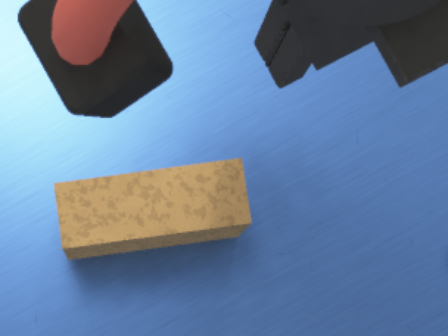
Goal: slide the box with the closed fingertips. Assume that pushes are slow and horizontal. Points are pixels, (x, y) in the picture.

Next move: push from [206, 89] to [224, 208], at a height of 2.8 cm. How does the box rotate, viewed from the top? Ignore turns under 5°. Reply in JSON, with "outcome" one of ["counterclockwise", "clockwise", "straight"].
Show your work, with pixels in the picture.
In the picture, it goes mostly down.
The center of mass is at [150, 211].
The push's line passes right of the center of mass.
Pushing down, right of the center of mass, turns it clockwise.
Answer: {"outcome": "clockwise"}
